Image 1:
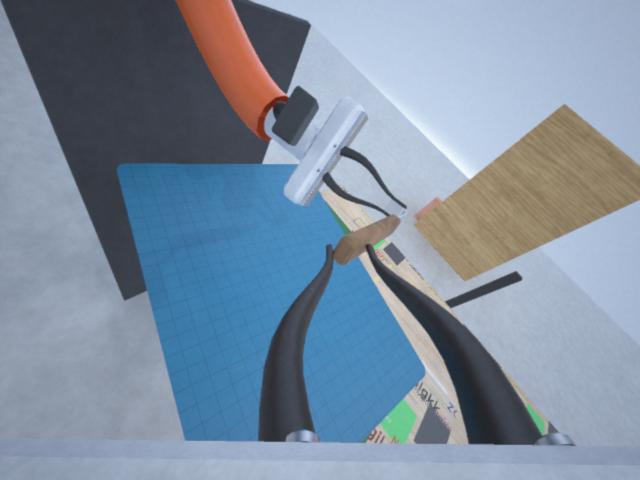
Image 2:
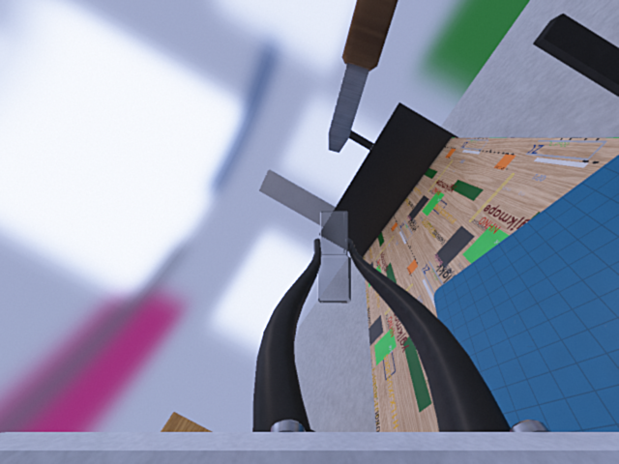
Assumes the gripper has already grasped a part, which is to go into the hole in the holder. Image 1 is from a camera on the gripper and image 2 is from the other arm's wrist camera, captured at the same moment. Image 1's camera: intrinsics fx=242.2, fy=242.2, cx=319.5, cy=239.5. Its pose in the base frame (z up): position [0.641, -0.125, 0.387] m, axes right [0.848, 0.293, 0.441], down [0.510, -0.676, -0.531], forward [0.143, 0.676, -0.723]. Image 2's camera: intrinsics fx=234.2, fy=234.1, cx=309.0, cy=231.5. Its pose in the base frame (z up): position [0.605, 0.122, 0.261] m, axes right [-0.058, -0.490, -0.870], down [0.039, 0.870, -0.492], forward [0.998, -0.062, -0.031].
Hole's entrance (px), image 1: [401, 215]
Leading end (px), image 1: [404, 217]
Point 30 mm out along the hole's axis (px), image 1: [409, 222]
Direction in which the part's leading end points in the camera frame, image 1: [0.55, -0.22, 0.81]
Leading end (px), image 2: [333, 151]
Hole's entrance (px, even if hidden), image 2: [333, 211]
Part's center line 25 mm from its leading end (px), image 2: [348, 101]
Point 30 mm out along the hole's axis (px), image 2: [333, 160]
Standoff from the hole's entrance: 32.1 mm
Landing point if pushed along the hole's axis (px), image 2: [334, 209]
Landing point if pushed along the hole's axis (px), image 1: [395, 210]
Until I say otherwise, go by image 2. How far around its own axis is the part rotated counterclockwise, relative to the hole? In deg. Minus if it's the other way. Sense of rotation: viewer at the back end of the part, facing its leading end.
6
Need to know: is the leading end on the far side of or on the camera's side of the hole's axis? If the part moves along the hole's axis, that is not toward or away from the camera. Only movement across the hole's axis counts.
Camera's side
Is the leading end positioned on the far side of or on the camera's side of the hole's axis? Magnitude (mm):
8.3 mm to the camera's side
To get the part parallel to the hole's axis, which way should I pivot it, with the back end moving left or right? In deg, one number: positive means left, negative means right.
17
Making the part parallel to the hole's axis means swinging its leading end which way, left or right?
Right
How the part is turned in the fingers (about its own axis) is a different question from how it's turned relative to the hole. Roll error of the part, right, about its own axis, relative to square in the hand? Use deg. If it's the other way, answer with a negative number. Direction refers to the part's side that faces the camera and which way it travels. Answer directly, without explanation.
-32
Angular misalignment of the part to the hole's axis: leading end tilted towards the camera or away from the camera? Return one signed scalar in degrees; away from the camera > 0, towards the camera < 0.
26
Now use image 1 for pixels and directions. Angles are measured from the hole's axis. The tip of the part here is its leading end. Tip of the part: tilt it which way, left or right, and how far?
31° to the left
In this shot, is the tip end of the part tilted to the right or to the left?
It's tilted to the right.
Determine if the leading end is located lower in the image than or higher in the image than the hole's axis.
Higher
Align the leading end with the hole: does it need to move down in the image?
Yes
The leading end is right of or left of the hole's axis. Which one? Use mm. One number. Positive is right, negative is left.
-6.4
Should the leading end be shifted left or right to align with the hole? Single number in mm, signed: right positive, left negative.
6.4
